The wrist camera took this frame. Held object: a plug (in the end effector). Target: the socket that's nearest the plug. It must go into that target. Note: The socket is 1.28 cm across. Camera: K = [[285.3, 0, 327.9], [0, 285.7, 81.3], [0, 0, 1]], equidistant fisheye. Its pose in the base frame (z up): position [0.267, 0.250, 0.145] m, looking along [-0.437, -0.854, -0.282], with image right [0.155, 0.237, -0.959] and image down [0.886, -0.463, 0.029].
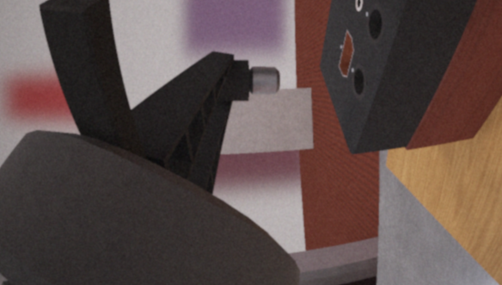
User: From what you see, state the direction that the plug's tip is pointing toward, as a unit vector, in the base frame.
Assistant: [0.00, -0.06, -1.00]
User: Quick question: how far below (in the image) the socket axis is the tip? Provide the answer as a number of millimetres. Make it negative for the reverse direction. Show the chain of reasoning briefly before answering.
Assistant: Tip at (278, 80), socket at (358, 81)
Gap along the axis ≈ 38.2 mm
Pushed straight in, it lands at (356, 78)
Its miss has a component of 3.6 px toward the top of the picture
Scale that way ≈ 2.06 px/mm
Offset = 3.6 / 2.06 = 1.7 mm
=> -1.7
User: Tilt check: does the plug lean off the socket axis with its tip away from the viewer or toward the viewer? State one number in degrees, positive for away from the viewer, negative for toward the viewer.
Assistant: +3
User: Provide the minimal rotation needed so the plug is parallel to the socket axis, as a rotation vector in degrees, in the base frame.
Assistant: [4, 0, 0]
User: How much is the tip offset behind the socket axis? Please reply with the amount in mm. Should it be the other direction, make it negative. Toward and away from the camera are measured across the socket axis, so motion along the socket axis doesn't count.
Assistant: +2.5
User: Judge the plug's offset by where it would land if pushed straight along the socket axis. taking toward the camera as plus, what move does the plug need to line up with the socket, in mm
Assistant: +2.5 mm
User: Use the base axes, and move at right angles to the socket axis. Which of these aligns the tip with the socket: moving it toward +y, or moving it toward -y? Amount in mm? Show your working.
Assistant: Move toward the bottom of the picture ≈ 1.7 mm, along [0.89, -0.46, 0.00]
Move away from the viewer ≈ -2.5 mm, along [-0.46, -0.89, 0.00]
y: 1.7 × -0.46 + -2.5 × -0.89 = 1.4 mm
=> +y, 1.4 mm
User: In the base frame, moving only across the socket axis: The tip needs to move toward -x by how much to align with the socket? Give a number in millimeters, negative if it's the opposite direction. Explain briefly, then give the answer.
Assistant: Move toward the bottom of the picture ≈ 1.7 mm, along [0.89, -0.46, 0.00]
Move away from the viewer ≈ -2.5 mm, along [-0.46, -0.89, 0.00]
x: 1.7 × 0.89 + -2.5 × -0.46 = 2.7 mm
=> -2.7
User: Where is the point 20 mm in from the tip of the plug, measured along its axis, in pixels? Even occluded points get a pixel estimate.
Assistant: (234, 80)
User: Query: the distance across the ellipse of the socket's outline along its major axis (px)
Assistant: 26 px
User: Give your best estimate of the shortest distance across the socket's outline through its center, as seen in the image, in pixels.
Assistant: 10 px
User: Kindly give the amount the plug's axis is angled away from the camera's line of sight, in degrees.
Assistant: 80 deg
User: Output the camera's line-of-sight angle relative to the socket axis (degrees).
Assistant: 68 deg
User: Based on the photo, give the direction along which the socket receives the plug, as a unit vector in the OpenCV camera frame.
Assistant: [0.96, -0.03, 0.28]
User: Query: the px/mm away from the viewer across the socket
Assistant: 0.8
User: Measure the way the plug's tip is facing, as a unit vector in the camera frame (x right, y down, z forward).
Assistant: [0.94, 0.00, 0.34]
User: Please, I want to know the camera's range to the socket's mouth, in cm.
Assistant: 13.8 cm
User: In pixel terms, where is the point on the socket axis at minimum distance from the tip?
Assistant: (279, 84)
